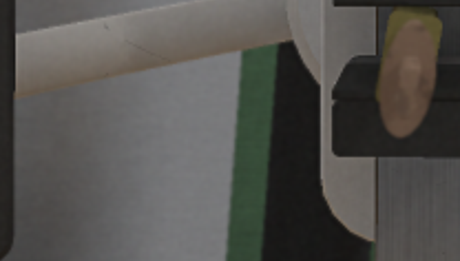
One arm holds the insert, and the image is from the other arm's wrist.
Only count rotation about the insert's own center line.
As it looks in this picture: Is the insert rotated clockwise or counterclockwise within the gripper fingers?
clockwise
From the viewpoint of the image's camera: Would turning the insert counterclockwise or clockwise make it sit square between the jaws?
counterclockwise
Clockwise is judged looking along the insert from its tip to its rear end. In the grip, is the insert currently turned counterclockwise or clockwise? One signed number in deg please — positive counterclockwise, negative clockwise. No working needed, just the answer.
-10
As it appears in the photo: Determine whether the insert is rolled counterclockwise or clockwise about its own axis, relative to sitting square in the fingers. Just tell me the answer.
clockwise
